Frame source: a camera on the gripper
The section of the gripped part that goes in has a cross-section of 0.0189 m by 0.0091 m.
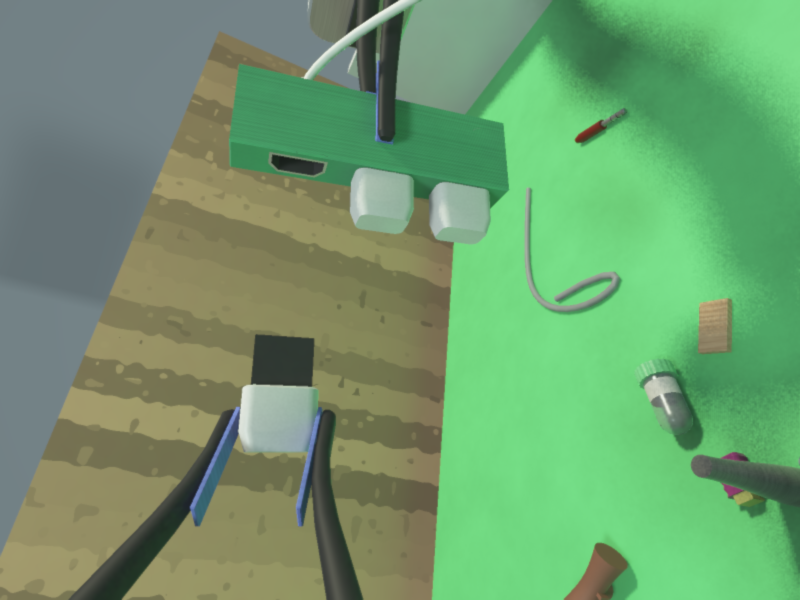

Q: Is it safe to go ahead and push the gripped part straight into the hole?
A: Yes. It's lined up and straight, so push it straight in.
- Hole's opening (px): (297, 165)
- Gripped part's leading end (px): (284, 339)
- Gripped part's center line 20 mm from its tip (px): (279, 399)
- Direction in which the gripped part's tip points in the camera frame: [-0.01, -0.95, 0.32]
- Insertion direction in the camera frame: [0.00, -0.95, 0.32]
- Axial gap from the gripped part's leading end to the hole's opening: 67.5 mm
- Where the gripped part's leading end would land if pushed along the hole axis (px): (297, 165)
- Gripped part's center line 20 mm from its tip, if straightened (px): (279, 399)
